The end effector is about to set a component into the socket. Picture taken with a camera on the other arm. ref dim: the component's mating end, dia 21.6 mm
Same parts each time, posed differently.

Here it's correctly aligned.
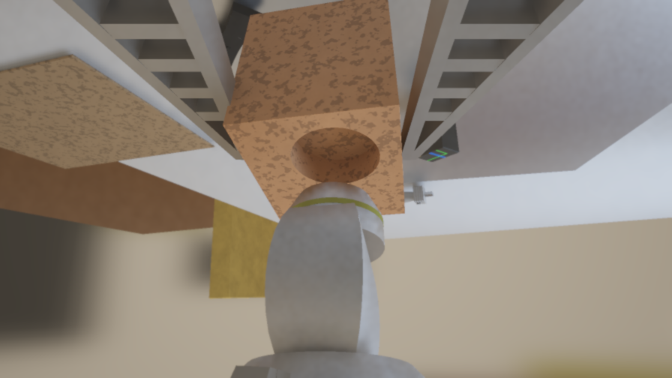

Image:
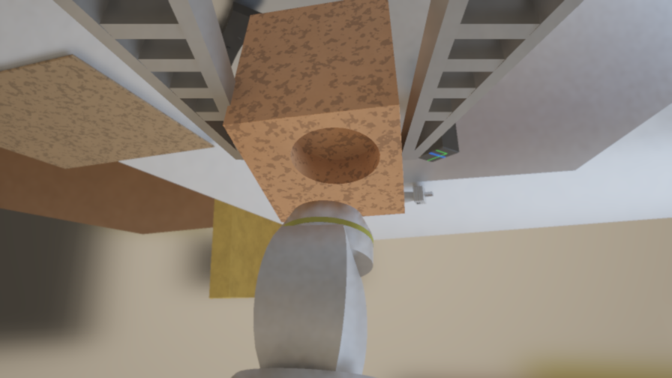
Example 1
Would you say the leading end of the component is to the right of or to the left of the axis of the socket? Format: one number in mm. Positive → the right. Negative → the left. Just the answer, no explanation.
-1.5
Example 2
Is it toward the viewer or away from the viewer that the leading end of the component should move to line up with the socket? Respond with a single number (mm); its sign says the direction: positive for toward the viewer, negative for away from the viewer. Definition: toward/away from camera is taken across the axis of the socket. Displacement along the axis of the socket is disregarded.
5.0
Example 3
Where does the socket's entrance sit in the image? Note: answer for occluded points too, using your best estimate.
(335, 158)
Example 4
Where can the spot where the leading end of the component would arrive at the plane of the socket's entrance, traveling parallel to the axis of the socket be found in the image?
(329, 170)

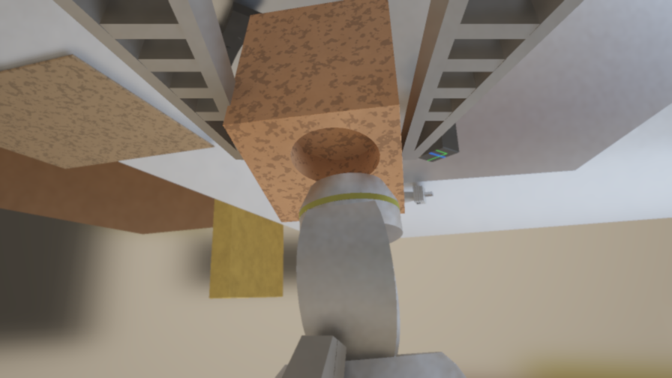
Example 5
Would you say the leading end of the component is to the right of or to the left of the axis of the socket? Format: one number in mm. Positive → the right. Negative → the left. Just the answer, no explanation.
2.8
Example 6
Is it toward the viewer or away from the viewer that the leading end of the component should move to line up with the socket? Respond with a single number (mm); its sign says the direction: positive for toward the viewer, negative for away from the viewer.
-3.2
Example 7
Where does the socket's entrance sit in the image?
(335, 158)
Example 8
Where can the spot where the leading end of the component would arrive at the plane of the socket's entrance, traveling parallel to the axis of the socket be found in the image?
(346, 150)

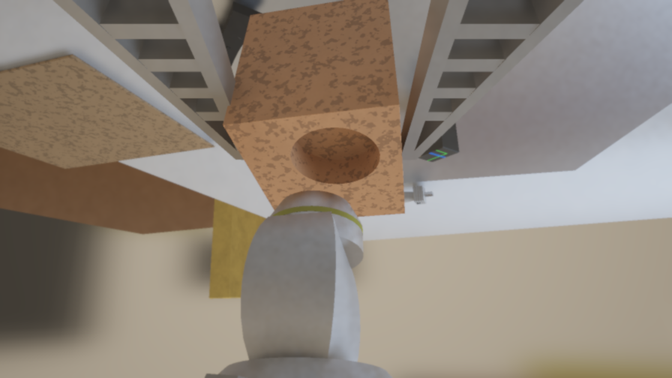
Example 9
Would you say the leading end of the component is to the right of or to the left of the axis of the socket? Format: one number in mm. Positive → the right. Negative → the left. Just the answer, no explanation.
-4.2
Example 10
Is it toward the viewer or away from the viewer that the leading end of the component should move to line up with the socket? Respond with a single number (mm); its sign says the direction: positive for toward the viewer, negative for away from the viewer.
2.7
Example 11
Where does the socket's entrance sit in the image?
(335, 158)
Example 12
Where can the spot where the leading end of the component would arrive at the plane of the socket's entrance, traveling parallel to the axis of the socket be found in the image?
(318, 164)

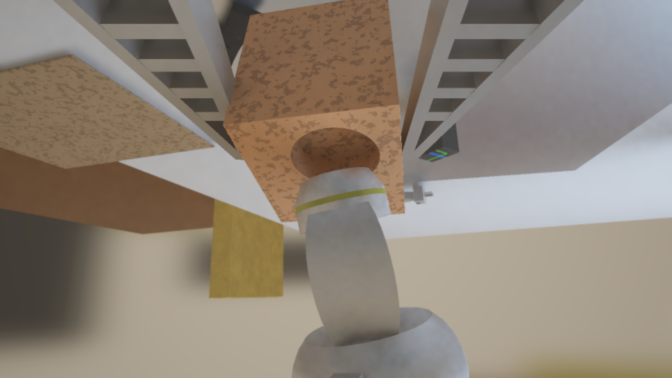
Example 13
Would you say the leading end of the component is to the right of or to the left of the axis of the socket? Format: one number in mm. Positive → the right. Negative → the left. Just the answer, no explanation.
0.1
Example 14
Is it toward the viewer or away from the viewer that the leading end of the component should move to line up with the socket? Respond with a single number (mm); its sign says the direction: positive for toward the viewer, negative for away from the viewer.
-0.1
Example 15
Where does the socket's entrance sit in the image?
(335, 158)
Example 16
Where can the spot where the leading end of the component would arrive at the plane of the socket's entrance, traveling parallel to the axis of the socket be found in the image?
(335, 158)

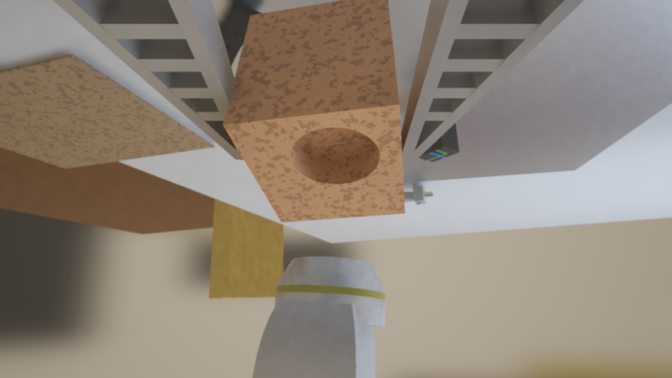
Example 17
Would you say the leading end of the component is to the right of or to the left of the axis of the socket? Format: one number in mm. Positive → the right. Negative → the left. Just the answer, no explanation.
0.0
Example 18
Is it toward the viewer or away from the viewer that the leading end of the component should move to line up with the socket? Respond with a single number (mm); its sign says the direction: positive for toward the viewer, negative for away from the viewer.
-0.1
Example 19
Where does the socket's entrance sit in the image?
(335, 158)
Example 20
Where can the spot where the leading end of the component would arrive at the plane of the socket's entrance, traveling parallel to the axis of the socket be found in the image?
(335, 158)

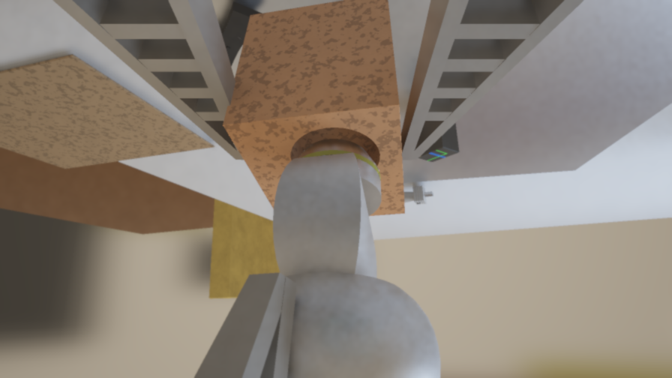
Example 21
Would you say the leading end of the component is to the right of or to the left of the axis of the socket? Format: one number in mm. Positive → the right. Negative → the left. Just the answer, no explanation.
-0.1
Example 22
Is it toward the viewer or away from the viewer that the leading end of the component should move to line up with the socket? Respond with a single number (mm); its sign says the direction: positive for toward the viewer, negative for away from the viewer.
0.1
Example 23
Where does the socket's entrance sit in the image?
(335, 158)
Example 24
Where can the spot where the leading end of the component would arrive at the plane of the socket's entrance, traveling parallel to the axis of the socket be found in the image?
(334, 158)

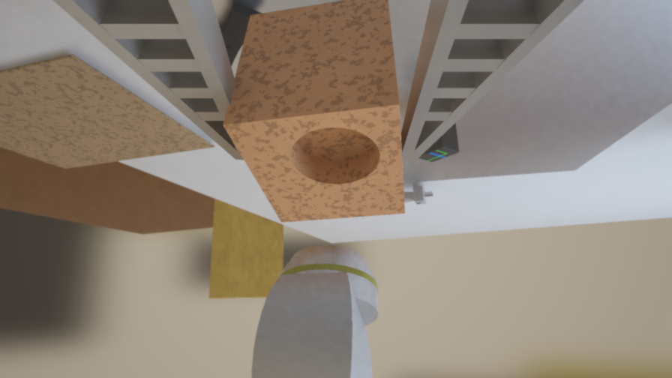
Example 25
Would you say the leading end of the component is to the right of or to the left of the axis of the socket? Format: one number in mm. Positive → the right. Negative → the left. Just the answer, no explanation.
-0.8
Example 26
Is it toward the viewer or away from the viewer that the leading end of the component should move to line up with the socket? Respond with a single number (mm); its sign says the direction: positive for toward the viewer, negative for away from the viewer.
7.2
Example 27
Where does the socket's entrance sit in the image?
(335, 158)
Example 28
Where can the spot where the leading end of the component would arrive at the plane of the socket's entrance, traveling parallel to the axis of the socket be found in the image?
(331, 175)
